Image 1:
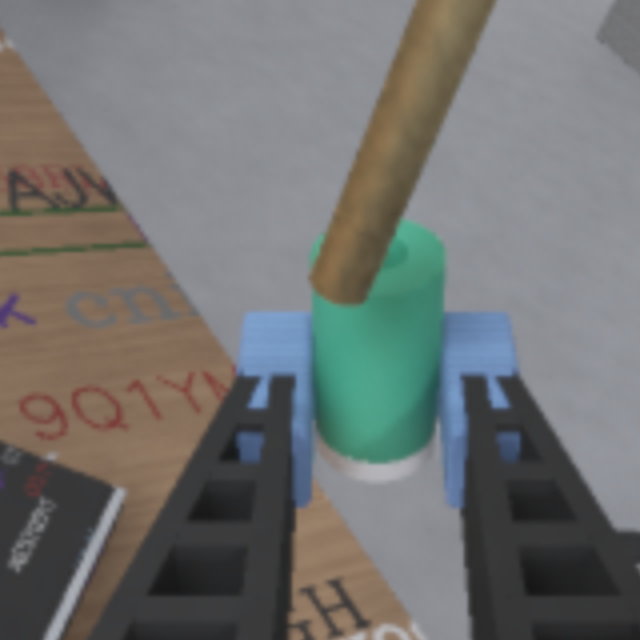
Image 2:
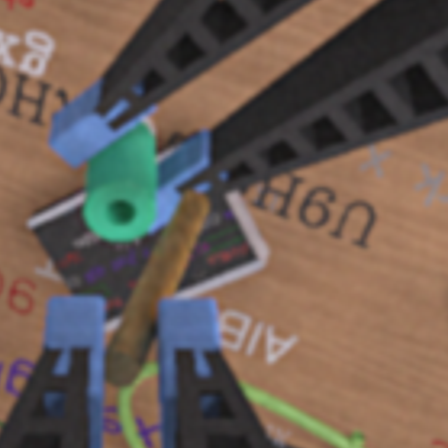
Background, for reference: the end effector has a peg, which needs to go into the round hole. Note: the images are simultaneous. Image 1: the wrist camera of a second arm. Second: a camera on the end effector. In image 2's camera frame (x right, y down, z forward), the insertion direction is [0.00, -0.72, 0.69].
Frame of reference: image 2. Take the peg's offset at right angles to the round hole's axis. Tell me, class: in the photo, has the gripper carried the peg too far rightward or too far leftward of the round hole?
It has carried it too far rightward.

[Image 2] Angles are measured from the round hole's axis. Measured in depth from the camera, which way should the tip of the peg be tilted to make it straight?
Toward the camera

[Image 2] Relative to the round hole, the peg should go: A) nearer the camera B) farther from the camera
B

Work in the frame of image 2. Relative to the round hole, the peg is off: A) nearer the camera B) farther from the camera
A

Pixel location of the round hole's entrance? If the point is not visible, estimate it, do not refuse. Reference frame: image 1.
(378, 252)

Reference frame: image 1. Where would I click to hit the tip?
(338, 285)

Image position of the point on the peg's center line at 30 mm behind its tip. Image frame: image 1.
(440, 39)

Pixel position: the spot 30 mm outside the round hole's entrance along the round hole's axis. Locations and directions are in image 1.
(381, 22)

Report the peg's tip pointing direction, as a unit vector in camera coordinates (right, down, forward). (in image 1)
[-0.32, 0.72, 0.61]

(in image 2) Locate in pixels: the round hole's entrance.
(120, 213)

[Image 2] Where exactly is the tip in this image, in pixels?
(193, 204)

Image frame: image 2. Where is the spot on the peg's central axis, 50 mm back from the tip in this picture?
(145, 312)

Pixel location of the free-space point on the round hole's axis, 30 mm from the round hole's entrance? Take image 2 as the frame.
(118, 300)

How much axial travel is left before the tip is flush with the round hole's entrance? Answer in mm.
8.1 mm

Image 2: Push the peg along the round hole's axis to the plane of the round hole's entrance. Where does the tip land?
(191, 182)

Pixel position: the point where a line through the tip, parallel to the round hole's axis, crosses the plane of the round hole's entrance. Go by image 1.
(339, 343)

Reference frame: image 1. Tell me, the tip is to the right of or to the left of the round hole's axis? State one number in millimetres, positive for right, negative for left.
-4.6

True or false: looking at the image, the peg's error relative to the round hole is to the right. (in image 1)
False

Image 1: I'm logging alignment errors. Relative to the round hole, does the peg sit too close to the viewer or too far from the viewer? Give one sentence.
It sits too close to the viewer.

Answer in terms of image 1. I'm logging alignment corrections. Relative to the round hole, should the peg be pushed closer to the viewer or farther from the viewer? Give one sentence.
It should be pushed farther from the viewer.
